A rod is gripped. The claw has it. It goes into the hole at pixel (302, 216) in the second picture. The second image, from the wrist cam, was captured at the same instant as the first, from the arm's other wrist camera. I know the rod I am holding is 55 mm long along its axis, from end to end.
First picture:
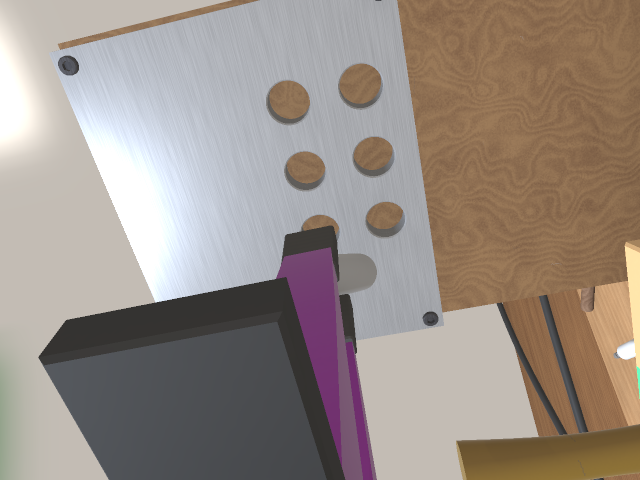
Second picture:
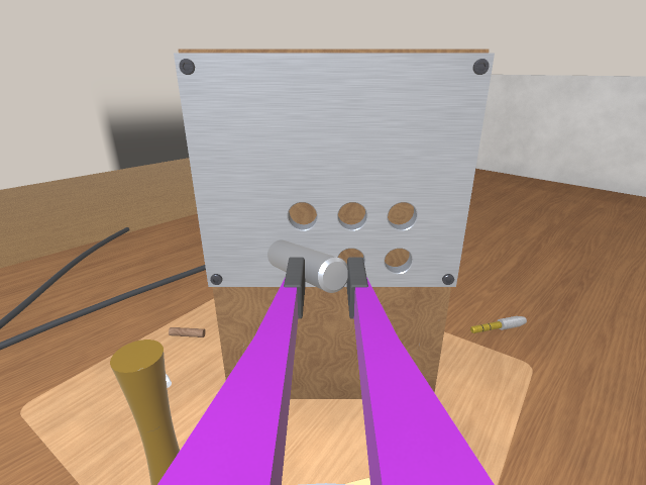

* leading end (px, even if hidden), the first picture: [359, 272]
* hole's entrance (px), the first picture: [320, 232]
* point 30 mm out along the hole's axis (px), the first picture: [319, 269]
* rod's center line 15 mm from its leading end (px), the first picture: [348, 273]
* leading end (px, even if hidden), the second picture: [279, 253]
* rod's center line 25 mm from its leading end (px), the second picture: [301, 262]
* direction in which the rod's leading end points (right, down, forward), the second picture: [-0.50, -0.14, 0.86]
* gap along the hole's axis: 0.018 m
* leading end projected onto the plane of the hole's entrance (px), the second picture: [283, 239]
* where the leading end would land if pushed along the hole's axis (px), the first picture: [357, 250]
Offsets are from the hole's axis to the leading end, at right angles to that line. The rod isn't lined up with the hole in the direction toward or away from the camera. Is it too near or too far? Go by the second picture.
Too far
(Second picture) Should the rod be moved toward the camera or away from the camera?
toward the camera
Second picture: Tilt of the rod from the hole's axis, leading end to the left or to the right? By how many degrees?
26° left
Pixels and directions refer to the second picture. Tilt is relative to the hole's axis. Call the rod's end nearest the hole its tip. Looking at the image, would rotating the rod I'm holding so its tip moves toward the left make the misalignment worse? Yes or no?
Yes
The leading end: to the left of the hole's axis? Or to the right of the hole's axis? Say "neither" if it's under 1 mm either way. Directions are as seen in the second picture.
left
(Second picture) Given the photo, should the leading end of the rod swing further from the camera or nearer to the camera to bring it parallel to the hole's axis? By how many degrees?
22° nearer
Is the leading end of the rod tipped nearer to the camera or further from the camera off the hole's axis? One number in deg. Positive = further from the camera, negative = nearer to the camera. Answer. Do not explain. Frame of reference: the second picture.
22
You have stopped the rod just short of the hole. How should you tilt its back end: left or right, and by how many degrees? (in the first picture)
Right, 18°
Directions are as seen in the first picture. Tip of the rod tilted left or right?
Right
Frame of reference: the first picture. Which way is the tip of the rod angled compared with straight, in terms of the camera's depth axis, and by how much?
Away from the camera, 28°
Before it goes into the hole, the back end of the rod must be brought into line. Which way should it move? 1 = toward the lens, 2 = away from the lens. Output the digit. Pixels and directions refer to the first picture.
2
